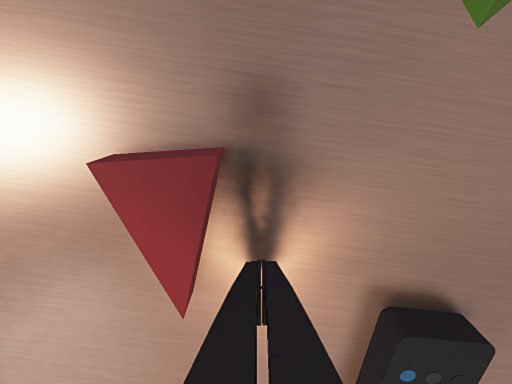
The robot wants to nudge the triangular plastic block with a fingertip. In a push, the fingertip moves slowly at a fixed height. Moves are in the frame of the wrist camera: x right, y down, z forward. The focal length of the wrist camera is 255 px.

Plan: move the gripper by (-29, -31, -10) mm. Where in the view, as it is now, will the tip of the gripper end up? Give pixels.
(187, 206)

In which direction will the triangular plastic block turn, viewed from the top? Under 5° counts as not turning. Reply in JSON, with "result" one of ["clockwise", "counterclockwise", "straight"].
{"result": "counterclockwise"}
